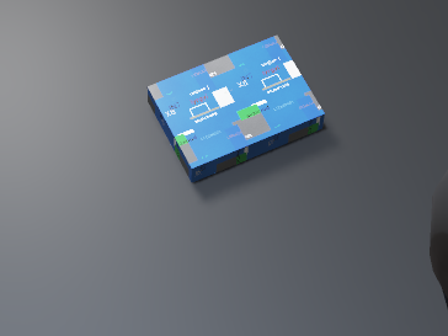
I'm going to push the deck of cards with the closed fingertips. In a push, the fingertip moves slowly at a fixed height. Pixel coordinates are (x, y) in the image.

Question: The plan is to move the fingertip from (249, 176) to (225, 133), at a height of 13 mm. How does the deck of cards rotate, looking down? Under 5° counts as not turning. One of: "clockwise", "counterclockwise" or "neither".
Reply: clockwise
